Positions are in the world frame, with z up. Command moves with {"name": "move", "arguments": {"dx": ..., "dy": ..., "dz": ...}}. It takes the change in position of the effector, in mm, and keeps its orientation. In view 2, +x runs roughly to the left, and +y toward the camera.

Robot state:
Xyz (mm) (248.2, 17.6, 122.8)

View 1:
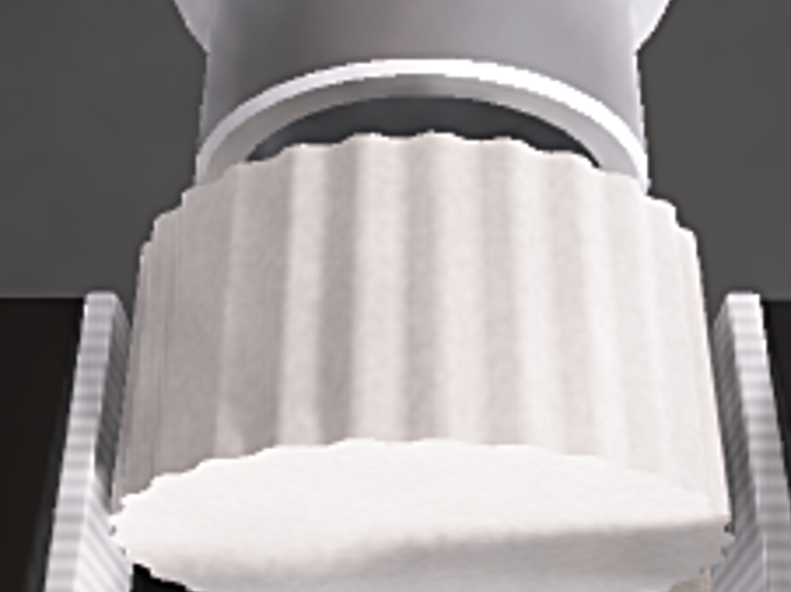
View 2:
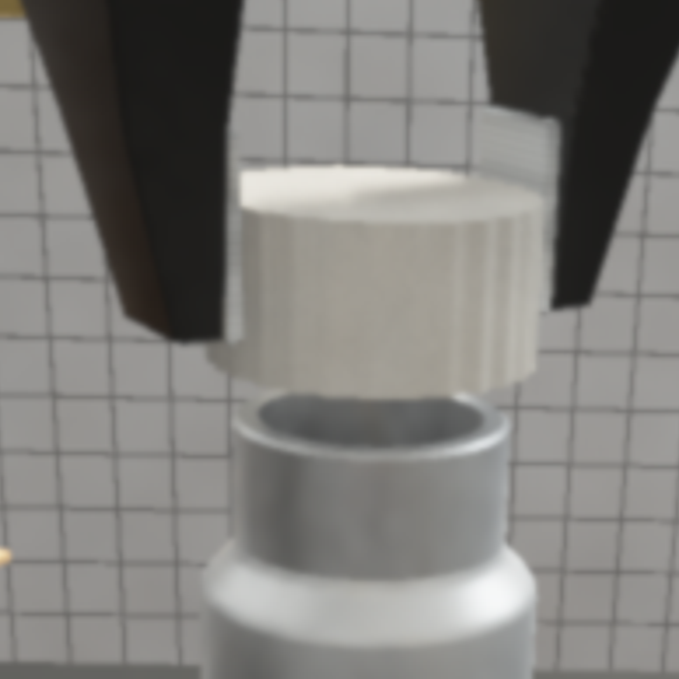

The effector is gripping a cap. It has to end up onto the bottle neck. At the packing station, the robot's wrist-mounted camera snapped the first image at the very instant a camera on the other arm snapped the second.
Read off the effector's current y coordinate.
17.6 mm

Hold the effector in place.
{"name": "move", "arguments": {"dx": 0.0, "dy": 0.0, "dz": 0.0}}
